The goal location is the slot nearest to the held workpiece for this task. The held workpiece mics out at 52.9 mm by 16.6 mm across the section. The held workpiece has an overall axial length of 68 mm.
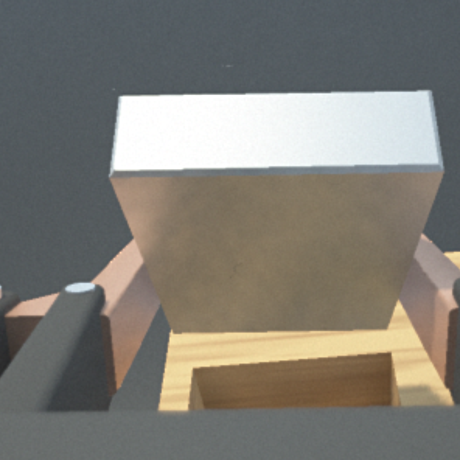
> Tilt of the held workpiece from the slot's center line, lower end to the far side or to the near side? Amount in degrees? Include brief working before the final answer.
If it were straight, the held workpiece would be seen about 46° from end-on
It's seen about 24° from end-on
Its top leans 46 - 24 = 22° to the near side, so its lower end points to the far side
=> far side, 22 deg

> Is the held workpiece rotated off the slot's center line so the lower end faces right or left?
left

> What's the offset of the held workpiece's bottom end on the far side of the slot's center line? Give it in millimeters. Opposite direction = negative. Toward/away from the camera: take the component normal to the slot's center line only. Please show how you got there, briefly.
Lower end at (279, 302), slot at (292, 391)
Gap along the axis ≈ 33.7 mm
Pushed straight in, it lands at (292, 386)
Its miss has a component of 4.3 px to the far side
Scale that way ≈ 2.76 px/mm
Offset = 4.3 / 2.76 = 1.6 mm
=> 1.6

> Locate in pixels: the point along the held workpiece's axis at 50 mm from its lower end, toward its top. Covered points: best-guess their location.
(277, 192)

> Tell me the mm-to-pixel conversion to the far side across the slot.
2.8

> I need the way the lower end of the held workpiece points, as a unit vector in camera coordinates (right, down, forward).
[0.01, 0.46, 0.89]
